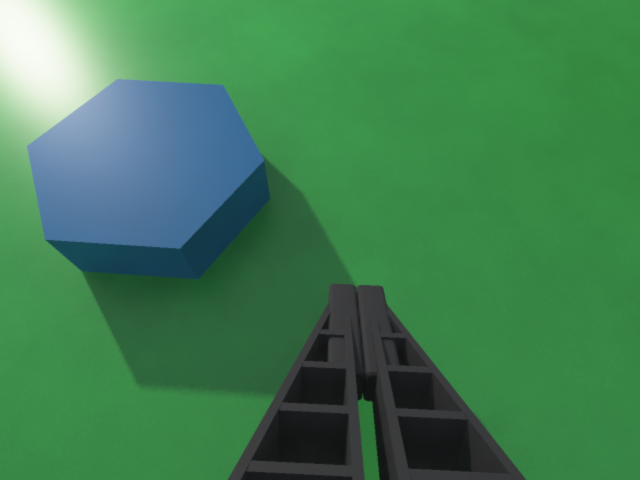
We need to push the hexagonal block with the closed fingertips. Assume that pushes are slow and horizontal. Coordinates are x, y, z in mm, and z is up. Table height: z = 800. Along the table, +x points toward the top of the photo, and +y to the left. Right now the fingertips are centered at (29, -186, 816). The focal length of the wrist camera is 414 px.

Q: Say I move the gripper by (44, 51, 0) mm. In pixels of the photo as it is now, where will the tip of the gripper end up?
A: (207, 178)

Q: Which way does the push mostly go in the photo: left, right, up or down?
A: left

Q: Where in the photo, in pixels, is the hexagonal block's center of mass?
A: (155, 173)

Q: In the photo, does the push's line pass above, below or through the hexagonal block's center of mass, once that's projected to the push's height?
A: Above it

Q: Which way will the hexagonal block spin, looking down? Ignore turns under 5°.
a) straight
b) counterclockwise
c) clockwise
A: b

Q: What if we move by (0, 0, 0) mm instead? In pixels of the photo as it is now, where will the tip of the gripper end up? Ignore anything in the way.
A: (355, 294)
